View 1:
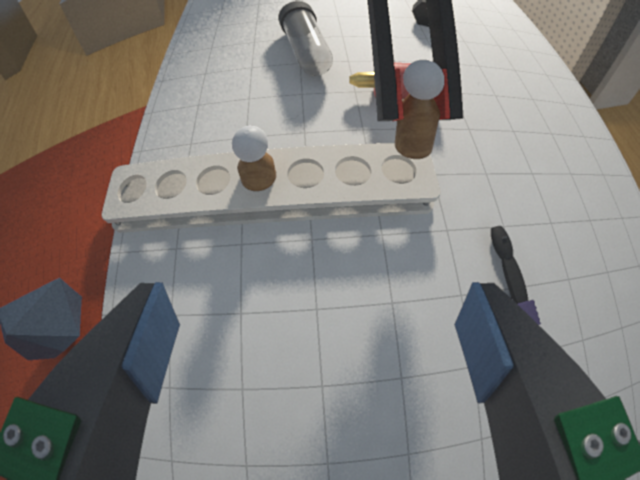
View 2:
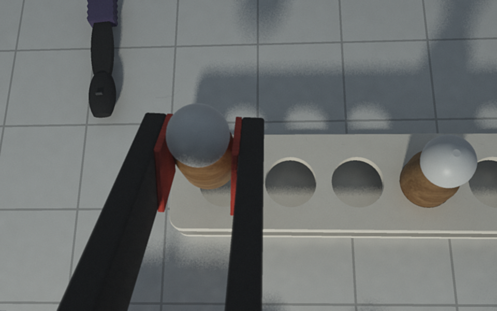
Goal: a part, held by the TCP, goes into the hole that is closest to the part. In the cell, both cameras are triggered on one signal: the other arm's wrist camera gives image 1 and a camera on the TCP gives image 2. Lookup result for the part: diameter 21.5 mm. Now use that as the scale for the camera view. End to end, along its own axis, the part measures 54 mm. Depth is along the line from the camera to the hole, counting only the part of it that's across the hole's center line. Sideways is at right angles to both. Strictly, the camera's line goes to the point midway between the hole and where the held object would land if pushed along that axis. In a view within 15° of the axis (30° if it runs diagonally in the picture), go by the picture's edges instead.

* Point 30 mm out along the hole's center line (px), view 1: [408, 136]
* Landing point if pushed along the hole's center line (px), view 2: [216, 177]
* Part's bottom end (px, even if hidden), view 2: [208, 161]
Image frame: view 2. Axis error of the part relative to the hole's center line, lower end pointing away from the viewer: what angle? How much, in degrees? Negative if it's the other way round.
+7
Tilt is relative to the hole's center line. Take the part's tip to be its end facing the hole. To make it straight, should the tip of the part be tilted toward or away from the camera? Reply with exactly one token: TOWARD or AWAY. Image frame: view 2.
TOWARD
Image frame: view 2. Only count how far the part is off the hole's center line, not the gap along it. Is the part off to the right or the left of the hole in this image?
The left
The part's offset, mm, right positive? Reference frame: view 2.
-3 mm
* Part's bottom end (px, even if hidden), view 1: [413, 146]
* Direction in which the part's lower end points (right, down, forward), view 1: [0.09, 0.52, 0.85]
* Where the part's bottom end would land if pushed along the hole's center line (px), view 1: [405, 171]
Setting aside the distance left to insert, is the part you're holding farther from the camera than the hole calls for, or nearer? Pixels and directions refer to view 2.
Farther
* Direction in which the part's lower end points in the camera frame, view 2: [0.00, 0.19, 0.98]
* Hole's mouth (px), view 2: [224, 181]
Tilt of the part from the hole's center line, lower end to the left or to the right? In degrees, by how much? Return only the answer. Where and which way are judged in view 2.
1 degree left
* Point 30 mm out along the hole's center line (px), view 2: [216, 161]
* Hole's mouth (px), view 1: [399, 168]
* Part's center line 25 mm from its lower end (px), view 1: [419, 110]
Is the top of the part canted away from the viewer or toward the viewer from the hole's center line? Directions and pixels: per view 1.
Away
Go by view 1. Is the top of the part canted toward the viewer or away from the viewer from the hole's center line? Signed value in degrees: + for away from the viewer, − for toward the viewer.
+4
